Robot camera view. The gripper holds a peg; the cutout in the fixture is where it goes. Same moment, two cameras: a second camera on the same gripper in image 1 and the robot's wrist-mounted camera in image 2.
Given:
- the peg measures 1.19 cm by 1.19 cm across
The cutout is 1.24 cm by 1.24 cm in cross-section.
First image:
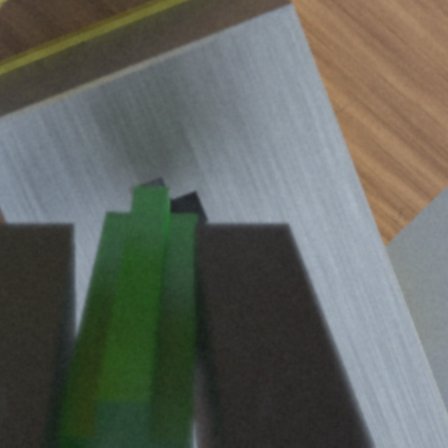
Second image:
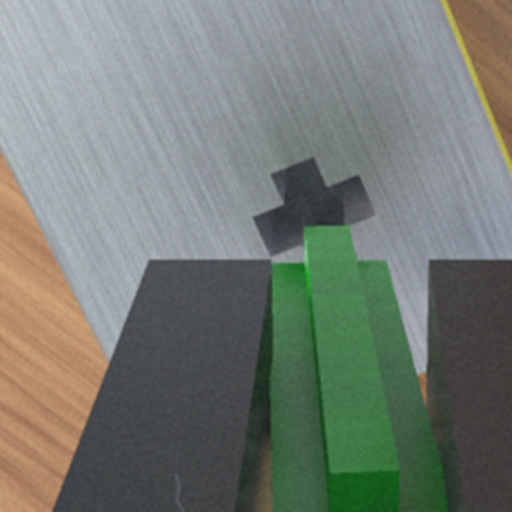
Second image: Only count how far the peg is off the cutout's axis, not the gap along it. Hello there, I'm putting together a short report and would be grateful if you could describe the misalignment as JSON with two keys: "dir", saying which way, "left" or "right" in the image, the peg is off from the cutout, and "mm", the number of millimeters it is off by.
{"dir": "right", "mm": 1.3}

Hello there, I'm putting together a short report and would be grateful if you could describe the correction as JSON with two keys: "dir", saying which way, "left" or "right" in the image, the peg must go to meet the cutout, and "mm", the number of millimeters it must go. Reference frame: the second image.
{"dir": "left", "mm": 1.3}

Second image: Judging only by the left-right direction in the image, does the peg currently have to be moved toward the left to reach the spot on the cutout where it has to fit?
Yes

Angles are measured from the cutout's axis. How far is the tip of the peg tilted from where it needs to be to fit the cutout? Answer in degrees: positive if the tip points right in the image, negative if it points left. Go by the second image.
-2.6°

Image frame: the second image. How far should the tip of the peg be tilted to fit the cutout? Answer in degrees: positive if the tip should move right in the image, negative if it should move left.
+2.6°

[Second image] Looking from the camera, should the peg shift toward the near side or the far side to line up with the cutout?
Near side

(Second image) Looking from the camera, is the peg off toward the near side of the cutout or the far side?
Far side

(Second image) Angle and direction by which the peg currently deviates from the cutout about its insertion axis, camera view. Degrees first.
22.4° clockwise
